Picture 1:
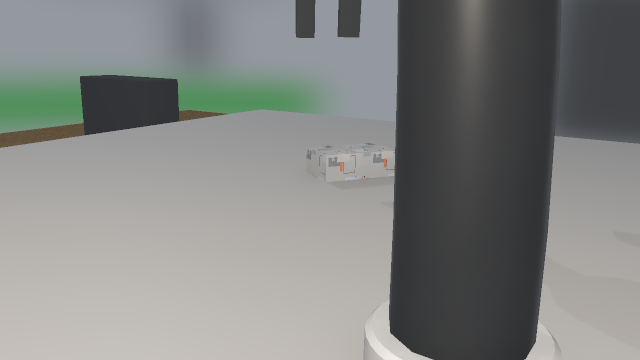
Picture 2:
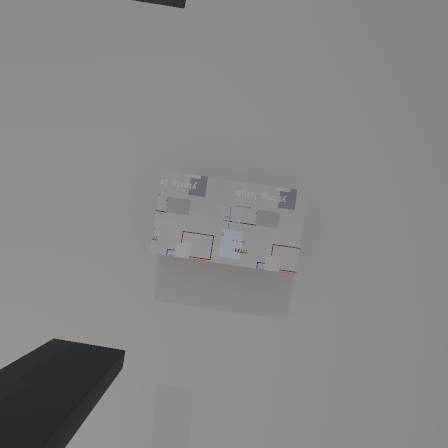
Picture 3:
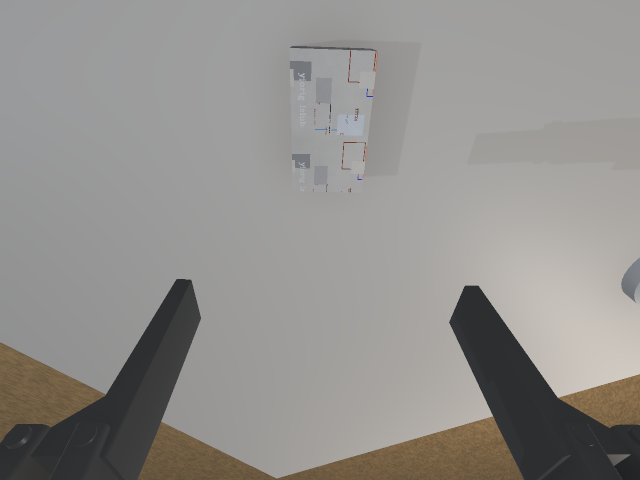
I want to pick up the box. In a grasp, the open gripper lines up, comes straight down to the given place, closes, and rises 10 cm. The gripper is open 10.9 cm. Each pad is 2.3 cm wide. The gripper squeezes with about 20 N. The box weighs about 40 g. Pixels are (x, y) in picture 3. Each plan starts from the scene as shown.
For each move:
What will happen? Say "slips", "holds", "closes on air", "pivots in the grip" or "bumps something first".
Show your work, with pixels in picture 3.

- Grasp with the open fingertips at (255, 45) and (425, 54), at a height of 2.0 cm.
Way in: clear.
The fingers overlap it by 1.1 cm from their tips.
Width at the pads: 5.3 cm
Once gripped, the pads press on it head-on.
Weight: about 40 g
Center of mass: (329, 124), 4.4 cm horizontally from the middle of where it's gripped
The pads can hold that.
Answer: holds

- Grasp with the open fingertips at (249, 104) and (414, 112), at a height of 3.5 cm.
Way in: clear.
Between the pads: nothing. They close 0.4 cm short of it.
Answer: closes on air

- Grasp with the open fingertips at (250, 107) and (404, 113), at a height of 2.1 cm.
Way in: clear.
The fingers overlap it by 1.0 cm from their tips.
Width at the pads: 5.3 cm
Once gripped, the pads press on it head-on.
Weight: about 40 g
Center of mass: (329, 124), 1.1 cm horizontally from the middle of where it's gripped
The pads can hold that.
Answer: holds

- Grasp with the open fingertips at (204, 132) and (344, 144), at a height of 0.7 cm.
Way in: a finger hits the box at (350, 139).
Answer: bumps something first

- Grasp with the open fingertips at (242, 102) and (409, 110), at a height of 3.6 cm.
Way in: clear.
Between the pads: nothing. They close 0.5 cm short of it.
Answer: closes on air
